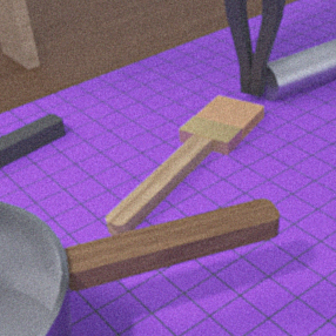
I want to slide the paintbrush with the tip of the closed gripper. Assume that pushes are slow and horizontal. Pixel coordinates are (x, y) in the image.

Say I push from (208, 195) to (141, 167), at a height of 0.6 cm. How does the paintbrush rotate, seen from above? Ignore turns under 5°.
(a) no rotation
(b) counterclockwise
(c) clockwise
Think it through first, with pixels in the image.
In the image, it goes mostly left.
The center of mass is at (199, 146).
The push's line passes below the center of mass.
Pushing left, below the center of mass, turns it clockwise.
Answer: c
